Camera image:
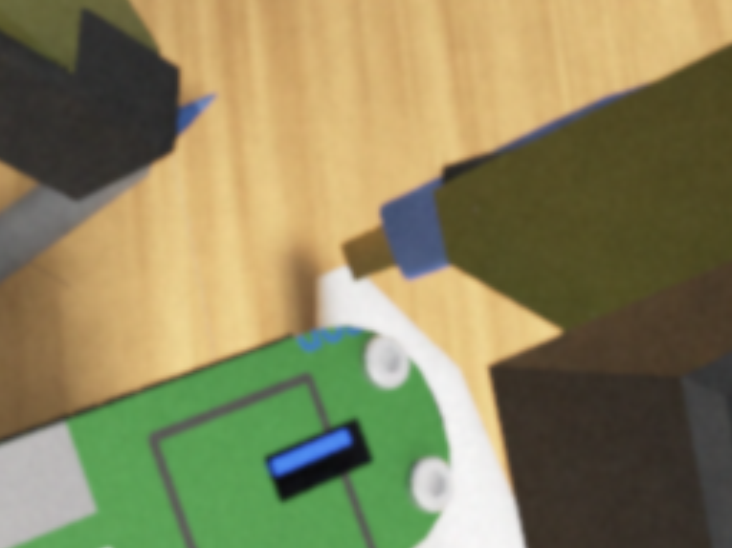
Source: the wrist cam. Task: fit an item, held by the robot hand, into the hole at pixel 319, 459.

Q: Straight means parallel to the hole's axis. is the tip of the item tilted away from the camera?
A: yes
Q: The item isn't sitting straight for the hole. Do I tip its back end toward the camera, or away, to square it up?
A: Away
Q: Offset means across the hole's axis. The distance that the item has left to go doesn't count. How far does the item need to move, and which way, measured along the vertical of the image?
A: 18.3 mm toward the bottom
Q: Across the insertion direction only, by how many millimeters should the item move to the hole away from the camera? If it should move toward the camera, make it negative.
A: -16.3 mm
